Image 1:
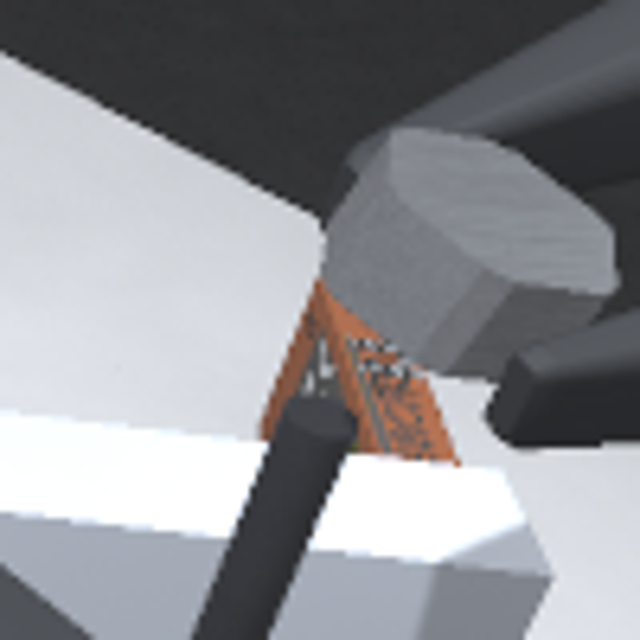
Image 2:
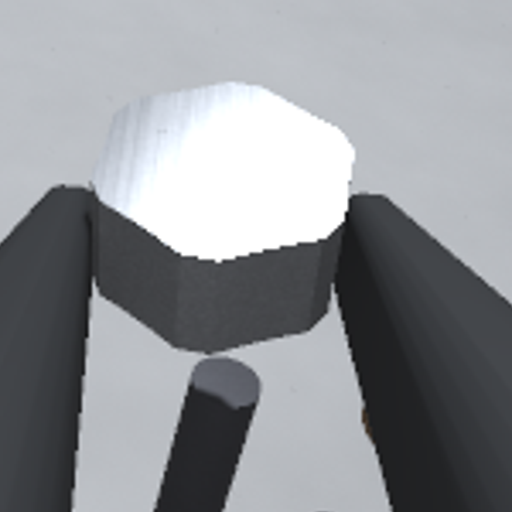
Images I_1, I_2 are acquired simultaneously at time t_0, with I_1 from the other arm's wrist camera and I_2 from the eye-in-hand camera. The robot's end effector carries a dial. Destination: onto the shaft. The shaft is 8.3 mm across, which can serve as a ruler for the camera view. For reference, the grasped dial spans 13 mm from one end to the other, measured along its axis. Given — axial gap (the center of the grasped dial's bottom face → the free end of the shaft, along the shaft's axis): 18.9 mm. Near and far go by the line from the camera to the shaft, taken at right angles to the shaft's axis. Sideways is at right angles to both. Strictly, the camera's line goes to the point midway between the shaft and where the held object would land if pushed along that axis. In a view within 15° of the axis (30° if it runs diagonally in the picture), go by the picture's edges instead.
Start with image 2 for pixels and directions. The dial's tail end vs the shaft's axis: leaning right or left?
left
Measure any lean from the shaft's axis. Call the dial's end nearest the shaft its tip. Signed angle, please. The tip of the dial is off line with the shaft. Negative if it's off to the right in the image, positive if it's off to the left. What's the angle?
-7°
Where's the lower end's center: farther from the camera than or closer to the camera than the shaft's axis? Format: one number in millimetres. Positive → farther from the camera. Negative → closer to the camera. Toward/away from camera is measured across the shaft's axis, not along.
-3.5
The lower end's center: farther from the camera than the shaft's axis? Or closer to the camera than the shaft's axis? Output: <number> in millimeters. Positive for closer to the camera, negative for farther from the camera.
3.5
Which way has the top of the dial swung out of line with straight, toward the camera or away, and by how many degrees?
Toward the camera, 10°
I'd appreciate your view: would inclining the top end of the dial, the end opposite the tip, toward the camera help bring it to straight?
No
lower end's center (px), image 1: [429, 303]
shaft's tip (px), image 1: [321, 415]
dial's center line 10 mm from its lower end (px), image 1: [483, 232]
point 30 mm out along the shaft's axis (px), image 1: [415, 190]
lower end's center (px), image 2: [216, 259]
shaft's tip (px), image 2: [226, 381]
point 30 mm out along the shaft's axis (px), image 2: [289, 168]
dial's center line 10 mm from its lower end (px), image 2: [222, 188]
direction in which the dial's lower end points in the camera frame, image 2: [-0.04, 0.77, 0.64]
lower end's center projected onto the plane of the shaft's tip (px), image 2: [180, 388]
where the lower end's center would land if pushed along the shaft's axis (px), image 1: [369, 441]
